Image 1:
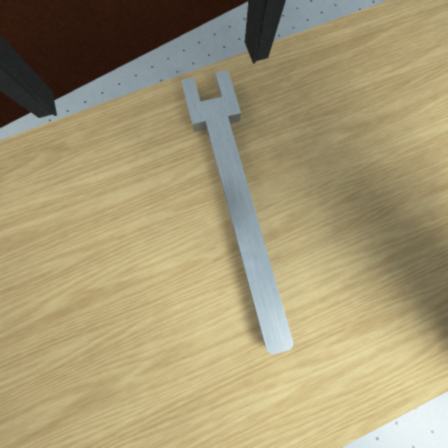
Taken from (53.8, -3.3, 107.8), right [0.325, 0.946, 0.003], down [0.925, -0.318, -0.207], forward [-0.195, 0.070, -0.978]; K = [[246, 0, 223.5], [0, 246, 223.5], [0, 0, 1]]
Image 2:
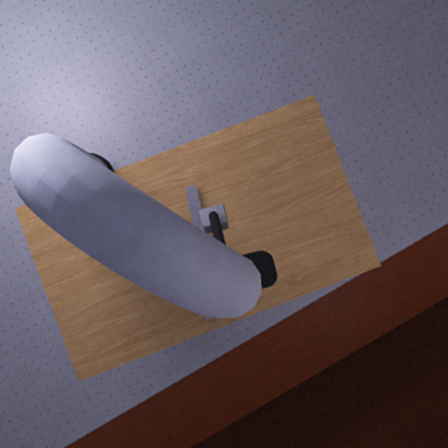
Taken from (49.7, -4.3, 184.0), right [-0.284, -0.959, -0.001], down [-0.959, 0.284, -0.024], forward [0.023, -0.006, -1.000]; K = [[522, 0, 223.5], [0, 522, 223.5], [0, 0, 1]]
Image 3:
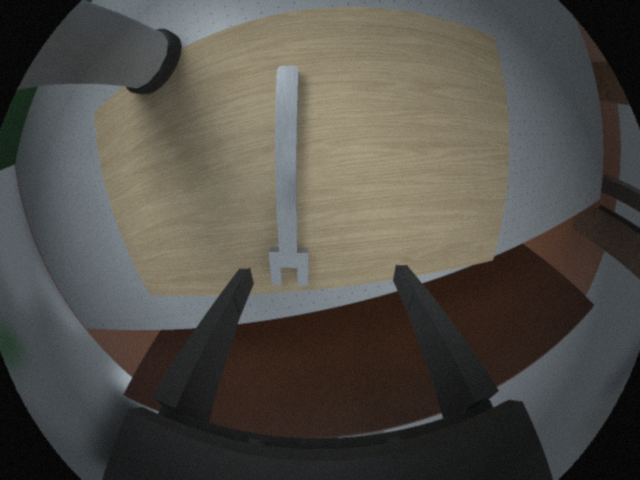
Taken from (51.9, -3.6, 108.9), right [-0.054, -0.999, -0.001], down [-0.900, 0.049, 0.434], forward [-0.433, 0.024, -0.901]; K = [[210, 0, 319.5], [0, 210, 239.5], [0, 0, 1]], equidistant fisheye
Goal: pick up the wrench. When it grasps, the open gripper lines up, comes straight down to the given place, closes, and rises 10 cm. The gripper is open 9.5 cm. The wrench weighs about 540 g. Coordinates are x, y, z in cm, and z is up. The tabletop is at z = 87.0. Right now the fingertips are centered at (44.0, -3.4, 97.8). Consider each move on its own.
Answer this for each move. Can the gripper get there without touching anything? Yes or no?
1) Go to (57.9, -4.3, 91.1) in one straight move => Yes
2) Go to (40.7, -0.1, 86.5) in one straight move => No
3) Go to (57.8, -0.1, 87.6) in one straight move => Yes
